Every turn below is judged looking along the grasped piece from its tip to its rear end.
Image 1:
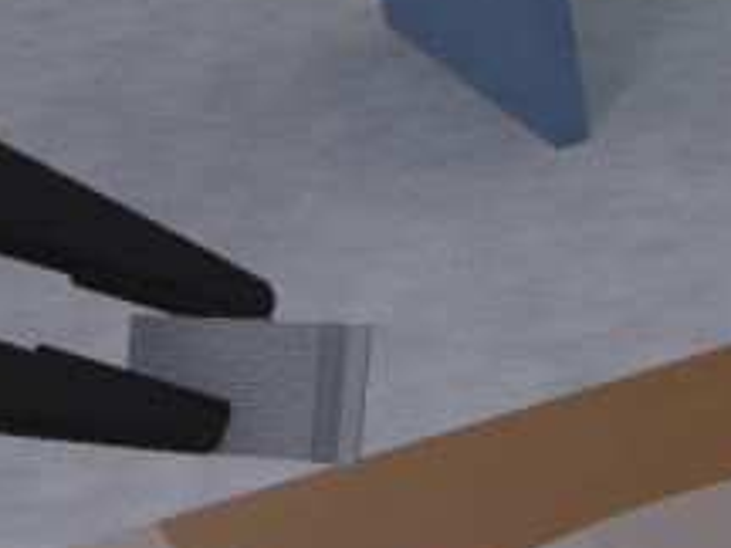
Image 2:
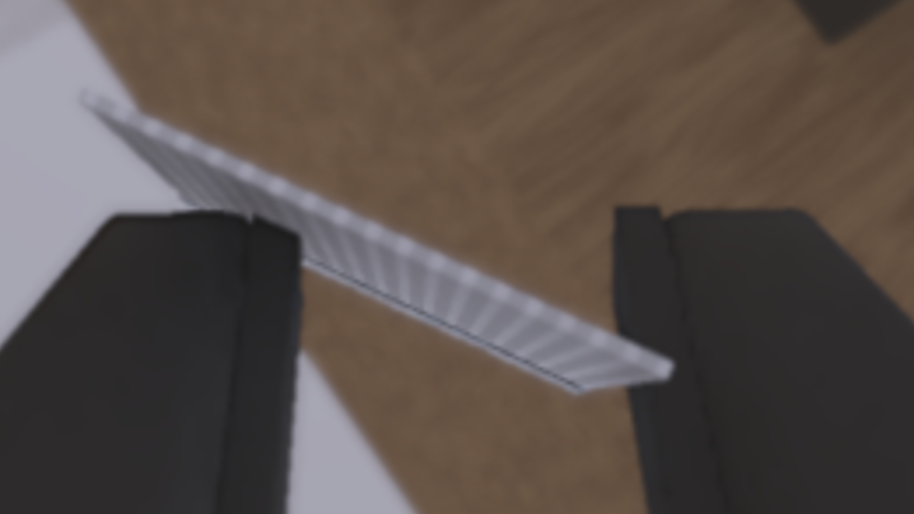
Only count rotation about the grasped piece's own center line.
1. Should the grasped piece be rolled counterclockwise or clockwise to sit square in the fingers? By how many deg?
clockwise, 25°
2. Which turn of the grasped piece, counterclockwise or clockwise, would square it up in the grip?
clockwise
